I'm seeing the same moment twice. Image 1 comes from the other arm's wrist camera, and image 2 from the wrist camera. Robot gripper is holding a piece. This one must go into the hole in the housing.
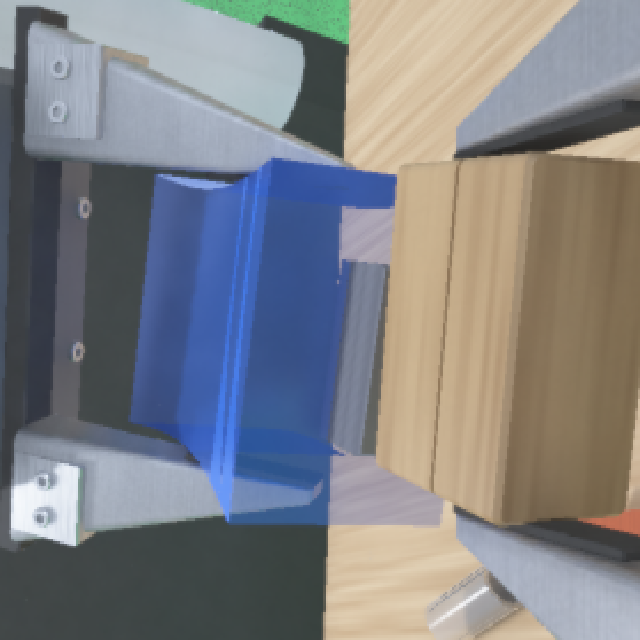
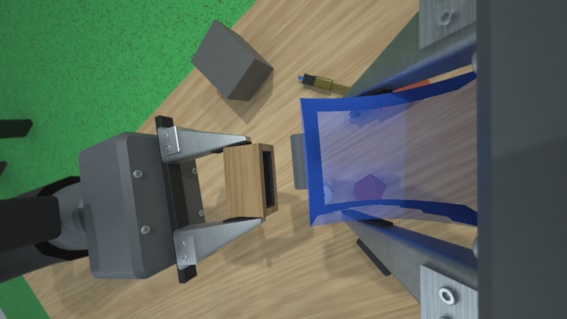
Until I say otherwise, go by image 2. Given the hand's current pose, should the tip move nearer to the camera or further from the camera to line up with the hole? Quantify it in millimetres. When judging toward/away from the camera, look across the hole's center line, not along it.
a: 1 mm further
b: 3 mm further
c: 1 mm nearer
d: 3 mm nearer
d
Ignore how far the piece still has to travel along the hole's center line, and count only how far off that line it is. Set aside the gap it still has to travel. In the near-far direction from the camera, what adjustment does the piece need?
Move it nearer the camera.
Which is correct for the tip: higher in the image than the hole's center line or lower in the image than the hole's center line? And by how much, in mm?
higher, 9 mm
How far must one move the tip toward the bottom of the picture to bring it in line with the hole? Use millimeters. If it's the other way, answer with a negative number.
9
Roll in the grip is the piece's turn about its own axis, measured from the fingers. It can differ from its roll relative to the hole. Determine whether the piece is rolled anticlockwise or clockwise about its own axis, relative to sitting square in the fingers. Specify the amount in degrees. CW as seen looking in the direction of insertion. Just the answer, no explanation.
anticlockwise, 3°
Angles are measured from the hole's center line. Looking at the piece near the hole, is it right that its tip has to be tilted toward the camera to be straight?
No
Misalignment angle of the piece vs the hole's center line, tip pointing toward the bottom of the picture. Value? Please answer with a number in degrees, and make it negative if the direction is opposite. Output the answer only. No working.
0
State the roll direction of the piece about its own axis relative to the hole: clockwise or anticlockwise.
anticlockwise
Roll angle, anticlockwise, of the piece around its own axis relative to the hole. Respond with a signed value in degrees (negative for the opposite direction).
4
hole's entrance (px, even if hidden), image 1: (446, 320)
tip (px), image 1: (396, 364)
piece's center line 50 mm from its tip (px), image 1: (271, 323)
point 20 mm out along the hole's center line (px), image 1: (367, 305)
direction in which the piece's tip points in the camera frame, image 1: [0.28, 0.14, -0.95]
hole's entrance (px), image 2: (268, 178)
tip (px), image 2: (294, 161)
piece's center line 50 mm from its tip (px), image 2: (395, 154)
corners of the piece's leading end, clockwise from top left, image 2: (289, 136), (294, 136), (298, 185), (294, 188)
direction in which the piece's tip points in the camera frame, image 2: [-0.93, 0.07, 0.35]
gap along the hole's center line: 15 mm
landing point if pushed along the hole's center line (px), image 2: (270, 163)
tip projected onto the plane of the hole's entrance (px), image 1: (458, 382)
